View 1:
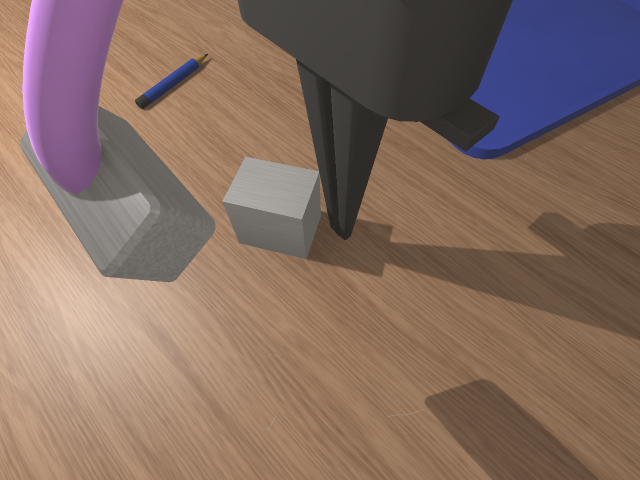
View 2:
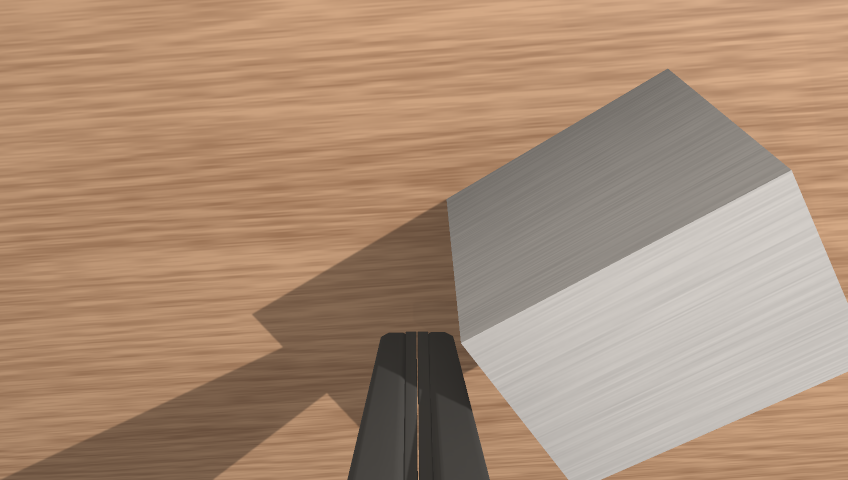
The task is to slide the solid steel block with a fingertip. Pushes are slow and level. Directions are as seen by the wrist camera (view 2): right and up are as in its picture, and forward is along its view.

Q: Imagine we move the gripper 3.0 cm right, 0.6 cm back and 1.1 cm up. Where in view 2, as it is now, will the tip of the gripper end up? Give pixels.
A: [573, 288]

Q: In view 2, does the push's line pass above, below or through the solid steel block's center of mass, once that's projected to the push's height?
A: Below it

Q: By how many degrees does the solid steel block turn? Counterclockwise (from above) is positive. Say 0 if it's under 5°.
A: 17
